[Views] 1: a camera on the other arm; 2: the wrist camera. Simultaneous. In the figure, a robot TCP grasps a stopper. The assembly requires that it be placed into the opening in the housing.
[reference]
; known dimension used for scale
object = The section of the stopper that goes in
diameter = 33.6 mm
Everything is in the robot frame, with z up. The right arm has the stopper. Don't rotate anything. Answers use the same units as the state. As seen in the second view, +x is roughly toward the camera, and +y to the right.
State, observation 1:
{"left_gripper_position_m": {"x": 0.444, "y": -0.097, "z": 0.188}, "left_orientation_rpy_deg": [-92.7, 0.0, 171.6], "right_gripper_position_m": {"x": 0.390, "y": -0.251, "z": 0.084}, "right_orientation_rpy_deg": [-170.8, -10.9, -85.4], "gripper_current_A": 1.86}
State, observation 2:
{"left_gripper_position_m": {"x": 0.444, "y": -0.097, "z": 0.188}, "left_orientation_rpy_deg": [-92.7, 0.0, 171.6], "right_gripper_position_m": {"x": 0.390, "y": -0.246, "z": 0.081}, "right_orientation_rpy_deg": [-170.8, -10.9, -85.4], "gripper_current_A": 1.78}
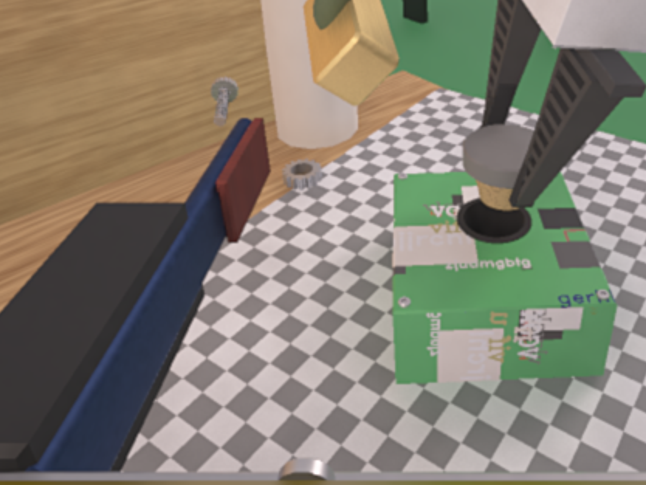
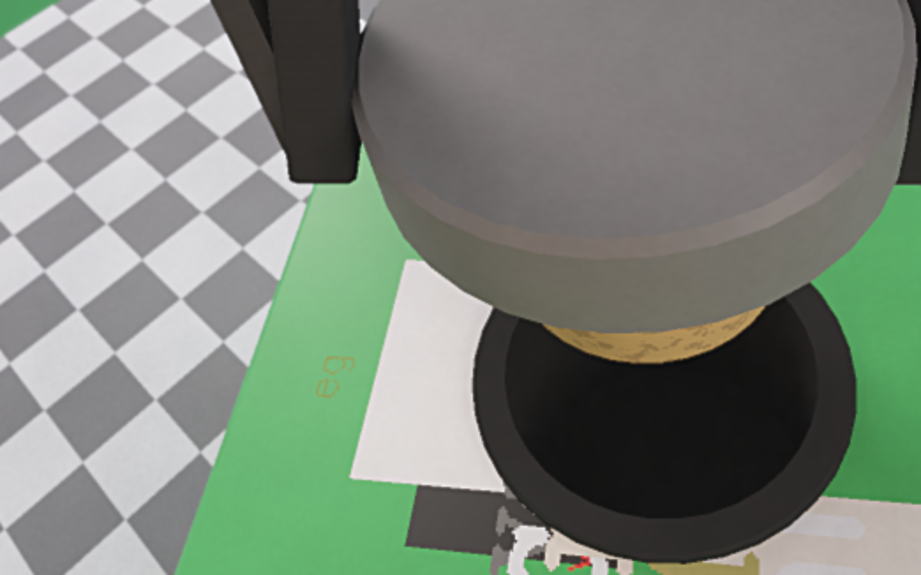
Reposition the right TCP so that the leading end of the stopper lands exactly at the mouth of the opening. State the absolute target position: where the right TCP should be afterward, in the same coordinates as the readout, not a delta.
{"x": 0.395, "y": -0.246, "z": 0.066}
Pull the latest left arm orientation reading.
[-92.7, 0.0, 171.6]
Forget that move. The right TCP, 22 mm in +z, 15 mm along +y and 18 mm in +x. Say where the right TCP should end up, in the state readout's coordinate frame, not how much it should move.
{"x": 0.408, "y": -0.231, "z": 0.103}
